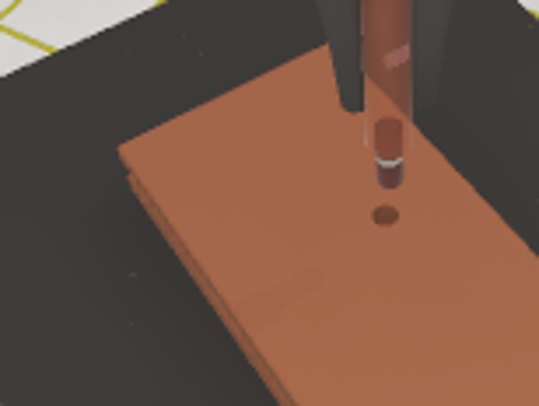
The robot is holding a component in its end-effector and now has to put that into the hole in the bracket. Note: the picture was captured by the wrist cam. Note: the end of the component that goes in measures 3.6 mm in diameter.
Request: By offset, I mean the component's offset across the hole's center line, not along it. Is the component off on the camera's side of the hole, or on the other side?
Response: the camera's side

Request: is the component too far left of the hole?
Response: no
